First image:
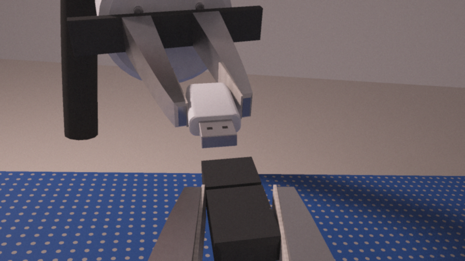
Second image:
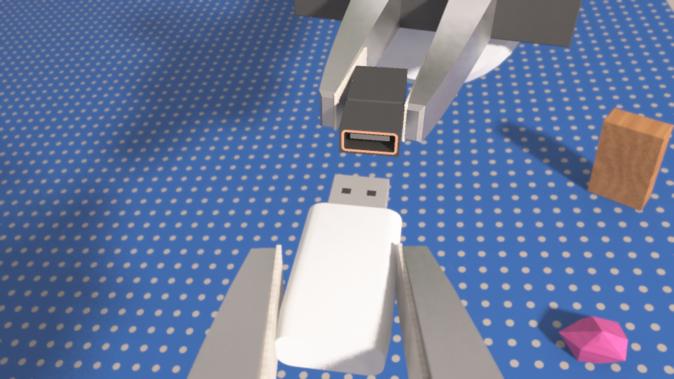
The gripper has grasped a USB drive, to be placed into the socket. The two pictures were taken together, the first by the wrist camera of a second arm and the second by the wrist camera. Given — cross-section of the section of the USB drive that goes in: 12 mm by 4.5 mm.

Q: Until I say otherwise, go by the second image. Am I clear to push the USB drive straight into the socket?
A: Yes. It's lined up and straight, so push it straight in.
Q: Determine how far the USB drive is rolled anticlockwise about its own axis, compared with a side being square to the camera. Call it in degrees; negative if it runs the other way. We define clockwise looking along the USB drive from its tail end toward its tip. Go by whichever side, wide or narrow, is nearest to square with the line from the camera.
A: 7
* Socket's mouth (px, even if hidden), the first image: x=226, y=169
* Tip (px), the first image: x=219, y=141
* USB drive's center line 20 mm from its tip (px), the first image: x=213, y=116
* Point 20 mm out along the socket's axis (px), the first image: x=218, y=137
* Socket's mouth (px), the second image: x=369, y=142
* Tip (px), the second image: x=361, y=184
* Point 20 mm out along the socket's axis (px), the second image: x=360, y=193
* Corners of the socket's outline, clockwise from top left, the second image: x=344, y=131, x=395, y=135, x=394, y=152, x=343, y=148
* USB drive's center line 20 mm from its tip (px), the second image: x=349, y=247
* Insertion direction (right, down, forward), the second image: [0.14, -0.61, 0.78]
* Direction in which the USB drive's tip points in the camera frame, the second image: [0.15, -0.61, 0.78]
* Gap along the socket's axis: 16.8 mm
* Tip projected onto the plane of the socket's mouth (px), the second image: x=369, y=142
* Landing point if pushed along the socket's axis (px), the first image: x=226, y=169
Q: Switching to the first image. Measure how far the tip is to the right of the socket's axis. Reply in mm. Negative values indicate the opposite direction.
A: 0.0
